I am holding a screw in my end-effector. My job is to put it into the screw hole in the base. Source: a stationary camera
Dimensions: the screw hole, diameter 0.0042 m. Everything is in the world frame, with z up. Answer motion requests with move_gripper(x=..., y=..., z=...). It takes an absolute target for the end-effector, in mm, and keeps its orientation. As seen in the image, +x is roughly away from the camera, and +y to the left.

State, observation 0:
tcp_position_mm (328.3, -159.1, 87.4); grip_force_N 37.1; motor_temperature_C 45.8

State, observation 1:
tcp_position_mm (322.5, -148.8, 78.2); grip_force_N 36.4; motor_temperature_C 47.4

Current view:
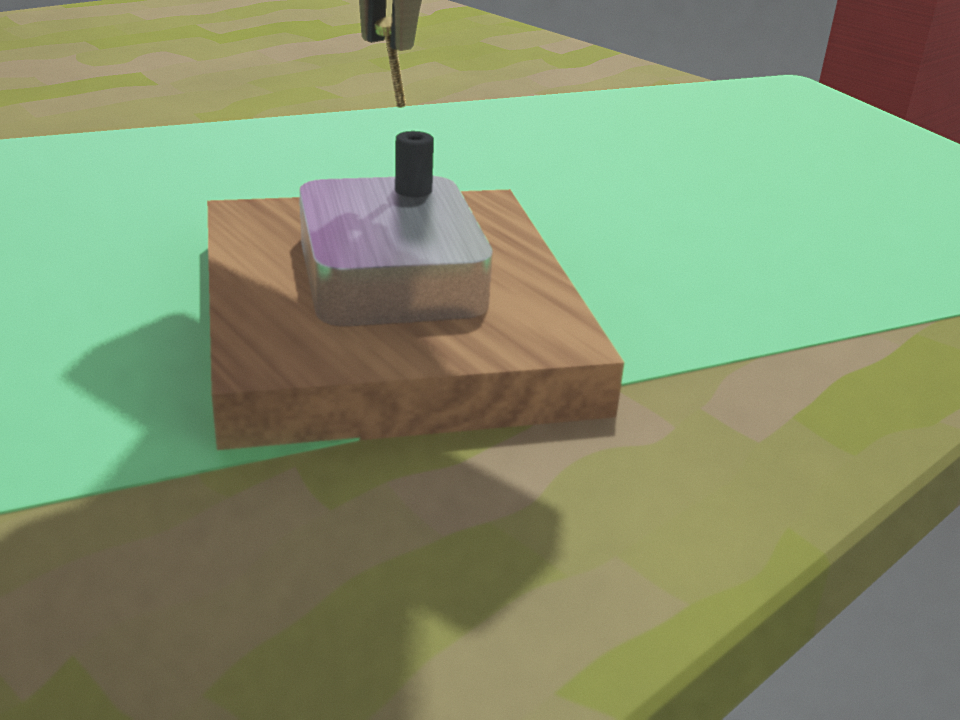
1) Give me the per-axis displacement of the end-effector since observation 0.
(-5.8, 10.3, -9.2)

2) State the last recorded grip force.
36.4 N

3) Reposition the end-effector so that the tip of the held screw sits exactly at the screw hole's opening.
move_gripper(x=322.1, y=-152.9, z=69.1)
